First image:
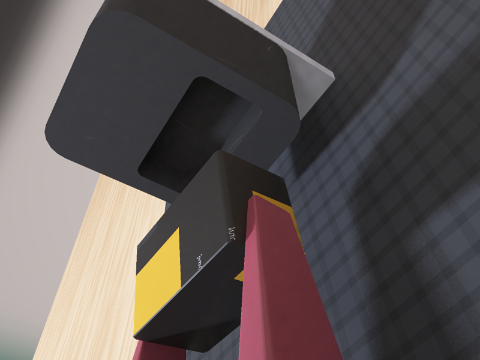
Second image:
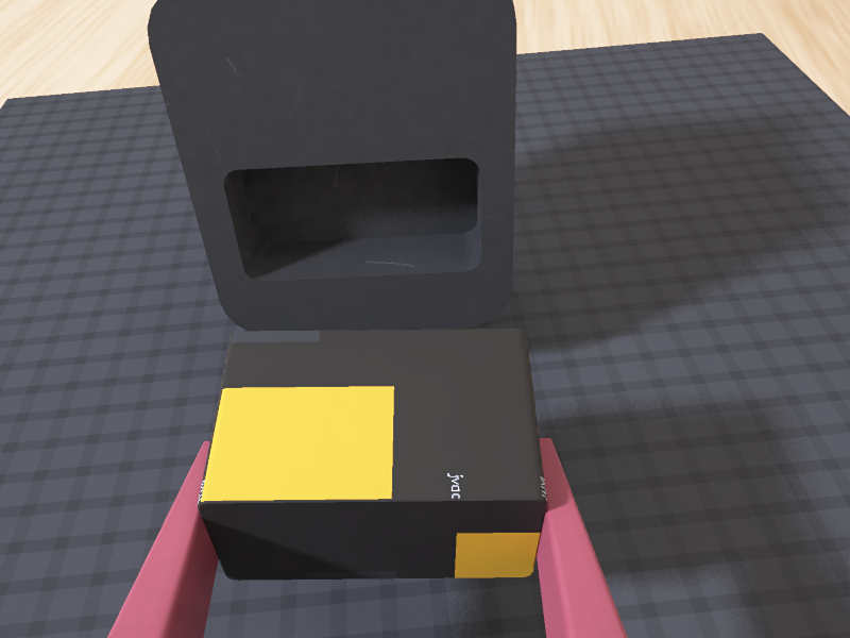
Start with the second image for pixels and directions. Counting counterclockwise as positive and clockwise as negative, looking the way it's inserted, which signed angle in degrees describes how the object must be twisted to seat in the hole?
3°
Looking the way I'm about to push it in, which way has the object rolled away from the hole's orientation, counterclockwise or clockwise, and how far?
Clockwise, 3°.
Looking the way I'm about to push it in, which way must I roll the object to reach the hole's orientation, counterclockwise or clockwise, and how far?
Counterclockwise, 3°.
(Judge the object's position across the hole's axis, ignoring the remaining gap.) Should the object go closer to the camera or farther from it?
Closer
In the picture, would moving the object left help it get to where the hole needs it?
Yes
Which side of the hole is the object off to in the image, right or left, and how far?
Right, 5.4 mm
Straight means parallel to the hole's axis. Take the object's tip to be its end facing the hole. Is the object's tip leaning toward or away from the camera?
It's leaning toward the camera.
